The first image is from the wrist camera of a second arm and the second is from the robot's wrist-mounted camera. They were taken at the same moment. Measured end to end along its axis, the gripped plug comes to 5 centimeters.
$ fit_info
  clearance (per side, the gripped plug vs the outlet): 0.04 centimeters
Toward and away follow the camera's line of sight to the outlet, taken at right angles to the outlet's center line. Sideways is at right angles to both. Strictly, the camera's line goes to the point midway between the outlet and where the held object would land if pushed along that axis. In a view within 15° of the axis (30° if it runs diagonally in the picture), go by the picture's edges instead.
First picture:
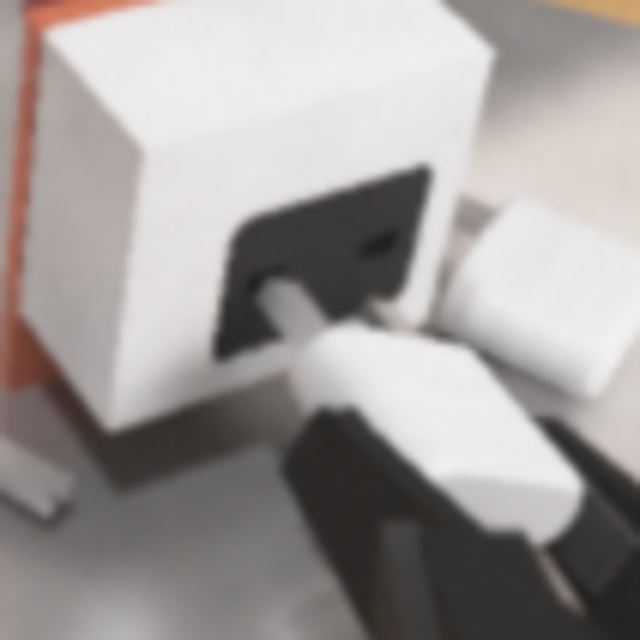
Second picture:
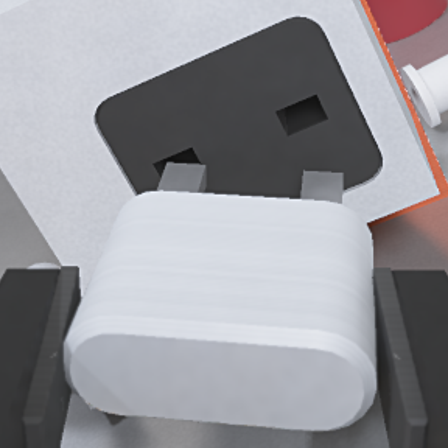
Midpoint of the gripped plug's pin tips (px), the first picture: (325, 299)
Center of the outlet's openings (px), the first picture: (322, 263)
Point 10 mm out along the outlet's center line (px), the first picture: (357, 302)
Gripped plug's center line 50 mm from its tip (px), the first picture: (492, 509)
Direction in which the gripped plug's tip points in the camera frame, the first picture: [-0.41, -0.55, 0.72]
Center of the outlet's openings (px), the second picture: (239, 141)
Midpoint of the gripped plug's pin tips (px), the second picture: (254, 177)
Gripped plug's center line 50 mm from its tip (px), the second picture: (214, 381)
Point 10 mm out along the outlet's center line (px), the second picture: (239, 171)
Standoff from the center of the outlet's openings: 3 mm
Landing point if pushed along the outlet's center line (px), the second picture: (254, 169)
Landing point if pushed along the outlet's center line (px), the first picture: (317, 289)
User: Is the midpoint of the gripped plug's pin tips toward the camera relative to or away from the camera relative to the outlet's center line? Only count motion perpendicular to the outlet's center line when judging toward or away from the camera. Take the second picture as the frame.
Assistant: Away
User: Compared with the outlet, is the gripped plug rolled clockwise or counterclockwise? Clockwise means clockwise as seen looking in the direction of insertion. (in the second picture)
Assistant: Clockwise
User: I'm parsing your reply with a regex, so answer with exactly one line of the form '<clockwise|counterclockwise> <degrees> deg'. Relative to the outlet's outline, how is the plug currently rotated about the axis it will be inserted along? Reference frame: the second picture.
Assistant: clockwise 26 deg
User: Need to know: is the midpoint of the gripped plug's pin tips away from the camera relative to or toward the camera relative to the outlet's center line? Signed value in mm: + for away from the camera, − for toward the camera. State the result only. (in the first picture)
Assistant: 4
